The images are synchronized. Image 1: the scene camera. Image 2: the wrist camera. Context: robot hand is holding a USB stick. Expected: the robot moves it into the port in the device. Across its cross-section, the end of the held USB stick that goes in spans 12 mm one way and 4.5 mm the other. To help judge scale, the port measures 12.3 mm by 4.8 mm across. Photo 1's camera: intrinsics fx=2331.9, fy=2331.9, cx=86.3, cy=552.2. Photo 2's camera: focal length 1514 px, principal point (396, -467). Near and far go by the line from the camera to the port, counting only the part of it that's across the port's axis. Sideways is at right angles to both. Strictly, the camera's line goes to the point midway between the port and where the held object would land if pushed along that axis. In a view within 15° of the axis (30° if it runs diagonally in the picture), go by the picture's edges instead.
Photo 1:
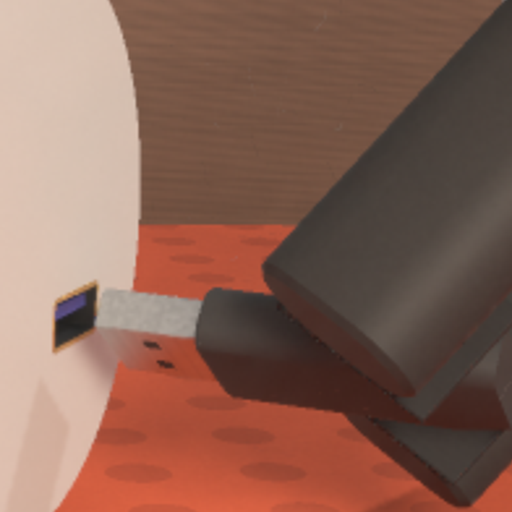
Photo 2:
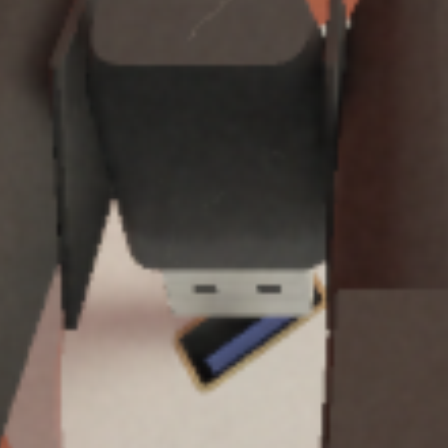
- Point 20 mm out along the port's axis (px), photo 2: (224, 225)
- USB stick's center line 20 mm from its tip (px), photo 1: (291, 352)
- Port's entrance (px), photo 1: (75, 316)
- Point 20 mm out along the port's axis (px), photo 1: (252, 337)
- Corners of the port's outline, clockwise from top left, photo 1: (55, 304), (96, 284), (95, 327), (53, 349)
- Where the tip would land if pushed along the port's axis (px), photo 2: (249, 310)
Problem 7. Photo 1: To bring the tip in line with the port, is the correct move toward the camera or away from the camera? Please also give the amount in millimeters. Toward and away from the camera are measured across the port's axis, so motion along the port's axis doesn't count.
0 mm
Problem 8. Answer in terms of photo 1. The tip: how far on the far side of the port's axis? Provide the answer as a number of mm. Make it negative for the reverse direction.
0
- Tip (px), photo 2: (243, 289)
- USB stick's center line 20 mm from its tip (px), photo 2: (226, 182)
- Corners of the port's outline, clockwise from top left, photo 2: (177, 339), (296, 254), (325, 300), (204, 388)
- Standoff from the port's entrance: 5 mm
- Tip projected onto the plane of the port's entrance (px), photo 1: (74, 324)
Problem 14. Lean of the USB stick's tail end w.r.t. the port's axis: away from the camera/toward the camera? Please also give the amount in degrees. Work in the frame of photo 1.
3° toward
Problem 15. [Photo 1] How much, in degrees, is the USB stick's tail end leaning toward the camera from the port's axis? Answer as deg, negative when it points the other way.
3
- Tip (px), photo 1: (114, 328)
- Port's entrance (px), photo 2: (251, 319)
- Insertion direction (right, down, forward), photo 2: [0.04, 0.73, 0.68]
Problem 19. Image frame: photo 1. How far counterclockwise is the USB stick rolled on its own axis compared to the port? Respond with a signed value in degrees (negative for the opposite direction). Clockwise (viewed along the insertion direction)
-35
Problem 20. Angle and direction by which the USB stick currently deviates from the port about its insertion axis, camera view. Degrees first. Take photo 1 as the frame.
35° clockwise
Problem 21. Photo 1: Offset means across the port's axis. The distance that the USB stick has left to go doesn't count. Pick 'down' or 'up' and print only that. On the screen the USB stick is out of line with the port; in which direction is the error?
down
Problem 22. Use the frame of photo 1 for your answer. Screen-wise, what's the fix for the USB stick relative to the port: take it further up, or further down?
Take it further up on the screen.
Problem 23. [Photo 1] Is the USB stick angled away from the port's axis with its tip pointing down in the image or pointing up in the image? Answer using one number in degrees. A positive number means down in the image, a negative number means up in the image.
-1
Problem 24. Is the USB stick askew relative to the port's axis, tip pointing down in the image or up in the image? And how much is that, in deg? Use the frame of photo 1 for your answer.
1° up
